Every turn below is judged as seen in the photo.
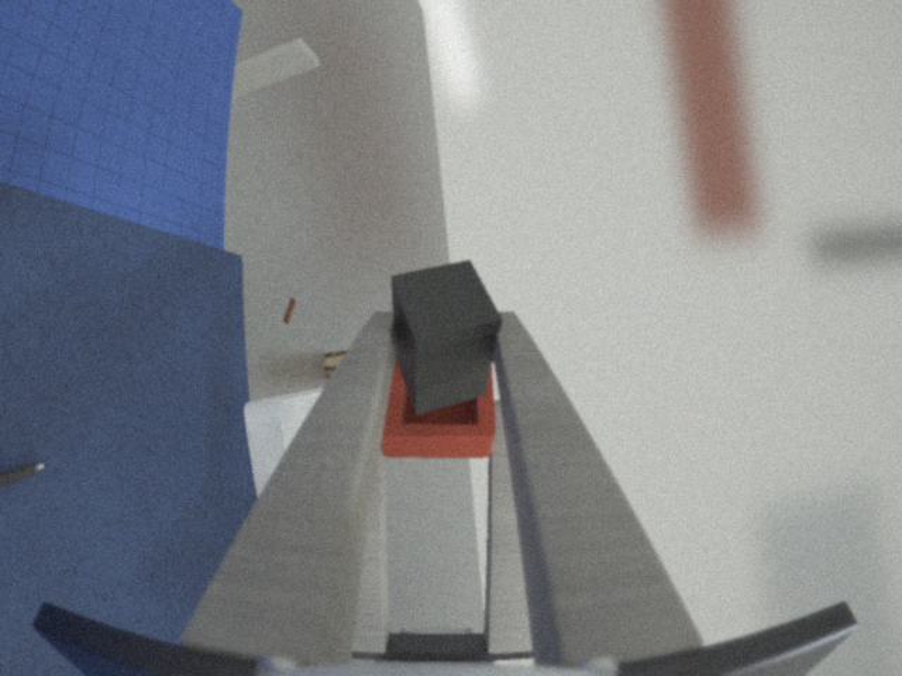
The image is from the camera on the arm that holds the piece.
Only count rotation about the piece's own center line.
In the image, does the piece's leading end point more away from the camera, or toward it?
Away
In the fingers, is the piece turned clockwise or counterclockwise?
Counterclockwise
